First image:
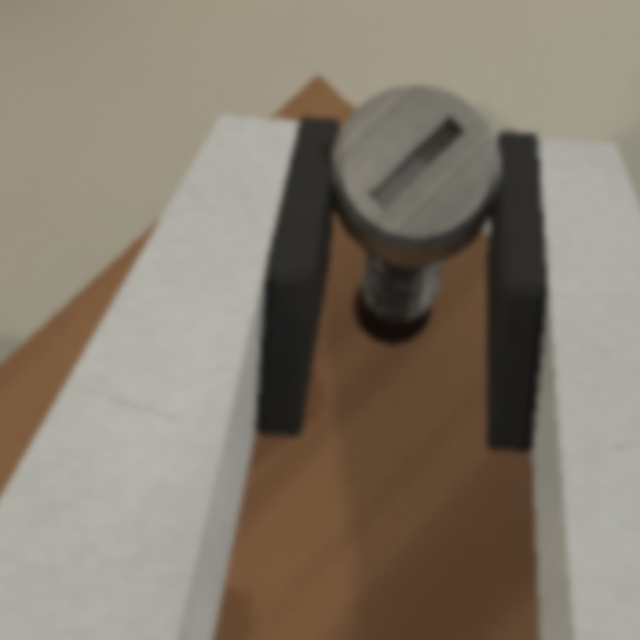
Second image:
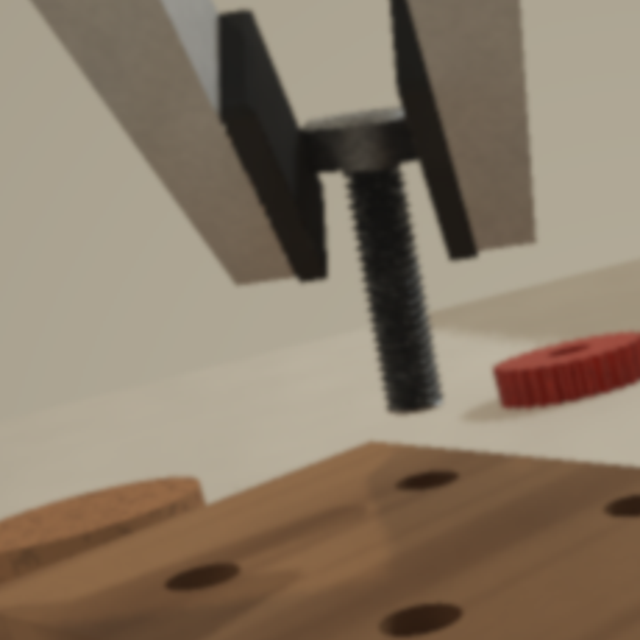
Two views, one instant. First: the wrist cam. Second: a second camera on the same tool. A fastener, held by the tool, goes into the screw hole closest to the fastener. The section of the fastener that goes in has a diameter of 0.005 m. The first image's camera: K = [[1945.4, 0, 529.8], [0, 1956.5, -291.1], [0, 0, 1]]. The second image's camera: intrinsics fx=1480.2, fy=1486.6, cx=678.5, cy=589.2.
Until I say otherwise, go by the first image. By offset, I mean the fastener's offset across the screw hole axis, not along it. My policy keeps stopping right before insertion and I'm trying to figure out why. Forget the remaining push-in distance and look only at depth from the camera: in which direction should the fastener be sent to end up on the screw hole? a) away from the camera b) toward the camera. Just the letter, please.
a
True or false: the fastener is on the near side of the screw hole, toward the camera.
True
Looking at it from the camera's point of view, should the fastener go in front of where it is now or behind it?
behind
